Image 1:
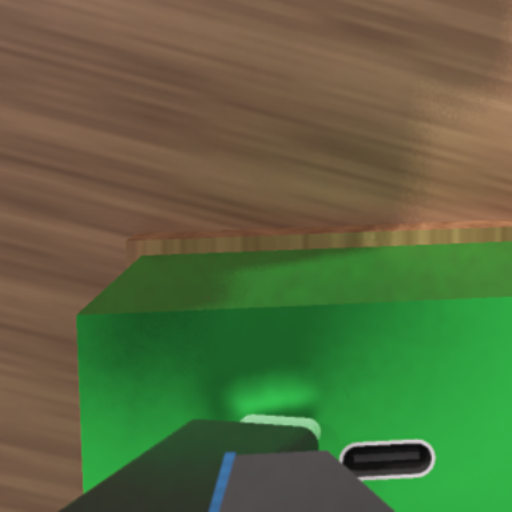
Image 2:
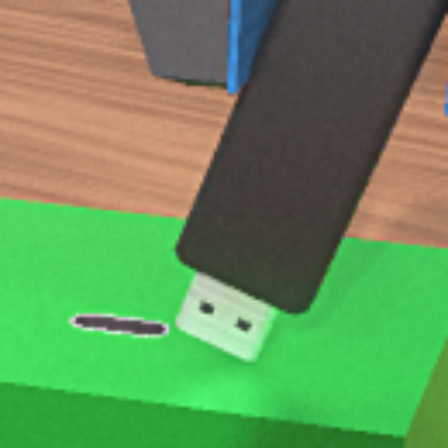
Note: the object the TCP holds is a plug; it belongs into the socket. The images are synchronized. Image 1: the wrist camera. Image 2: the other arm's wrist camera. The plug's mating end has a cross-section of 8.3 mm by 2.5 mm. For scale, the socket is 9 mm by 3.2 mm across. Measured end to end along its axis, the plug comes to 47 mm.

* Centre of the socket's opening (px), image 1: [387, 459]
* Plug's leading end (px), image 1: [281, 428]
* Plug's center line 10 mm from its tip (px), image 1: [238, 465]
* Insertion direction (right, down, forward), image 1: [-0.07, -0.04, 1.00]
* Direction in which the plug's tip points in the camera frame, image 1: [0.27, -0.04, 0.96]
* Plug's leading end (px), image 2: [215, 341]
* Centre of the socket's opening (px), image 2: [120, 325]
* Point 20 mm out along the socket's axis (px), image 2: [124, 123]
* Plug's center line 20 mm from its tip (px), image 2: [297, 154]
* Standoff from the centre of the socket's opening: 1.5 mm
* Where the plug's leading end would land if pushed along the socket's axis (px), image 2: [214, 356]
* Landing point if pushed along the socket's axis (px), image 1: [282, 423]
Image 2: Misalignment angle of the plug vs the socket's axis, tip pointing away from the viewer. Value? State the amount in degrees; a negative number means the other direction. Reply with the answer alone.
5.6
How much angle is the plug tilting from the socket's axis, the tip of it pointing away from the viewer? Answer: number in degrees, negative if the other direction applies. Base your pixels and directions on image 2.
5.6
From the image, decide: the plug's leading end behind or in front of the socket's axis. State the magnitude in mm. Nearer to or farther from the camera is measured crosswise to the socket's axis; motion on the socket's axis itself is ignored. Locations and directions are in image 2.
6.7 mm in front
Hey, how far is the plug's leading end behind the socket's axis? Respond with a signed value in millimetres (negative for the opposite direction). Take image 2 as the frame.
-6.7
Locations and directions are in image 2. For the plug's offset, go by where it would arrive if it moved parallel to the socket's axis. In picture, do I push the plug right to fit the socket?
No
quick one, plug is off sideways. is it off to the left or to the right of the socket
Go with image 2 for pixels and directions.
to the right
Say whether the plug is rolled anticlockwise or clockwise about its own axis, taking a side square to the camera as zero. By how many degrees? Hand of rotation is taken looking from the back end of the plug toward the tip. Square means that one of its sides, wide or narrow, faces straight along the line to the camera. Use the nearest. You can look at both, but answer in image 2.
4.0° clockwise
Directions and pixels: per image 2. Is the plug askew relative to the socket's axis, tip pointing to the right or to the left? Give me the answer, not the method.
Left
